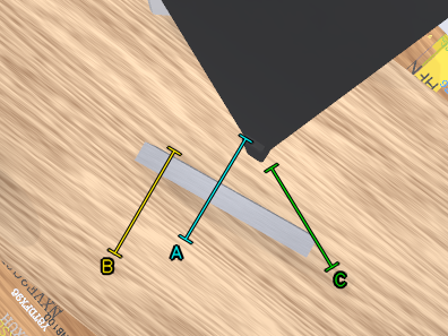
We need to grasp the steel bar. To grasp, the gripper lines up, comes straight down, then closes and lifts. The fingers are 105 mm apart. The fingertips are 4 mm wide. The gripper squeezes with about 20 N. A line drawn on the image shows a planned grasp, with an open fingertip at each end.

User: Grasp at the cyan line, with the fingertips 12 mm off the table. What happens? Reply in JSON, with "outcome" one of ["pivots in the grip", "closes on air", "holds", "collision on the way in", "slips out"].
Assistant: {"outcome": "holds"}
